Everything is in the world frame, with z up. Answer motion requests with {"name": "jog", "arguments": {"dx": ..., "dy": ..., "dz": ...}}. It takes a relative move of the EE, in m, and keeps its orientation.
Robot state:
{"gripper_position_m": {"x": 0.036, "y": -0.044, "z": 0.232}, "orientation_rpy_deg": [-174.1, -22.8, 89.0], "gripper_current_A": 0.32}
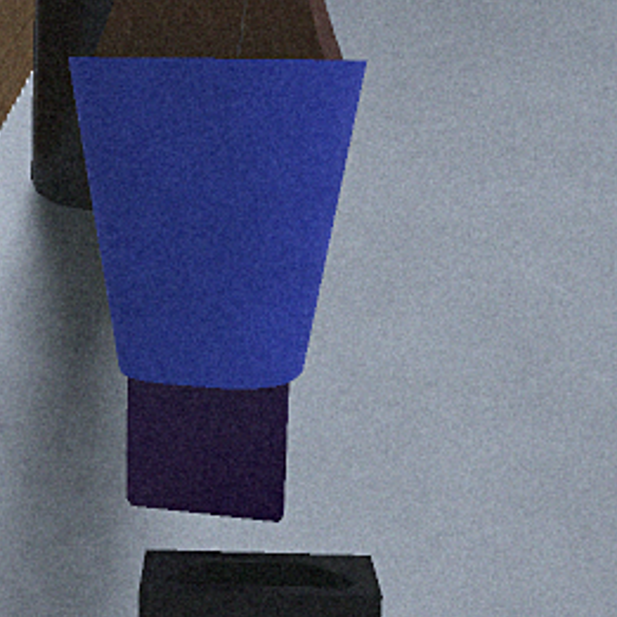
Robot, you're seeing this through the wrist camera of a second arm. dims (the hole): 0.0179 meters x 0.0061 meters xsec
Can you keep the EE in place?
{"name": "jog", "arguments": {"dx": 0.000, "dy": 0.000, "dz": 0.000}}
